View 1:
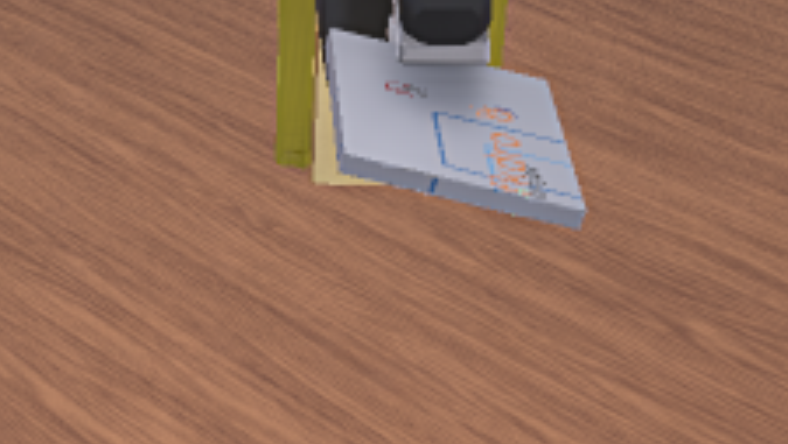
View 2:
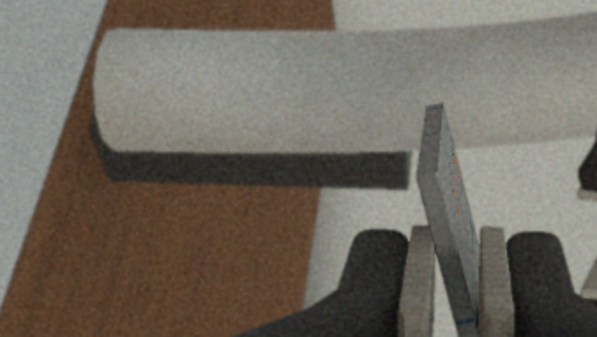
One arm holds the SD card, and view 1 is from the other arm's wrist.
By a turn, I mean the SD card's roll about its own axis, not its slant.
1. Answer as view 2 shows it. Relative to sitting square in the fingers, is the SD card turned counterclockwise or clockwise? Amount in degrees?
counterclockwise, 15°
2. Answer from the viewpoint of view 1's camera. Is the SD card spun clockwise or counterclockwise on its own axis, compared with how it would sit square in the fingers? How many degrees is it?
clockwise, 15°
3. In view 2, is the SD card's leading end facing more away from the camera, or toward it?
away
